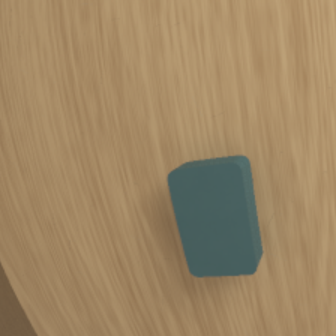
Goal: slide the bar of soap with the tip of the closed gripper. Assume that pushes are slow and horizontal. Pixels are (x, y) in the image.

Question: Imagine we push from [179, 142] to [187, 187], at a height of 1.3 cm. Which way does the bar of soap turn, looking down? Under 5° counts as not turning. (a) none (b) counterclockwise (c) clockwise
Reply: b
